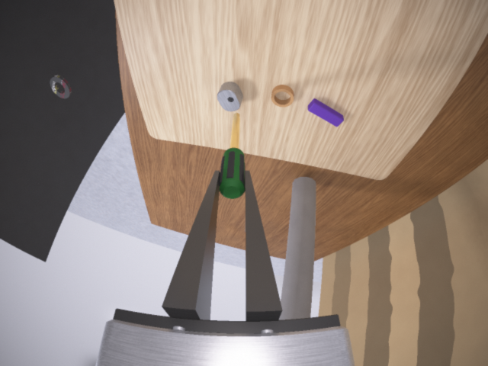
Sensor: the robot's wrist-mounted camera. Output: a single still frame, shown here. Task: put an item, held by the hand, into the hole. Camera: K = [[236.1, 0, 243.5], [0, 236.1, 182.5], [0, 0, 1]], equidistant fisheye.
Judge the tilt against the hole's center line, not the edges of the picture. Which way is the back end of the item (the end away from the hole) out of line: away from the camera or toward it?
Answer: Toward it
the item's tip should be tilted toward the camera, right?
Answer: yes
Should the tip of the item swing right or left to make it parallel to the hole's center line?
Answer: Right
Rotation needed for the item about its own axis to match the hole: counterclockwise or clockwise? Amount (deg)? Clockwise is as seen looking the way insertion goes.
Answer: Can't tell exactly from this view: somewhere between 12 degrees counterclockwise and 58 degrees counterclockwise. I'd look again from closer, or from another side.
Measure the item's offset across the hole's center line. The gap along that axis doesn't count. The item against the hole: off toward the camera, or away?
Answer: away
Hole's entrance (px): (230, 99)
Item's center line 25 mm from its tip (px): (236, 124)
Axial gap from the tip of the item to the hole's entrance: 0.021 m
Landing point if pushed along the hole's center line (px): (240, 104)
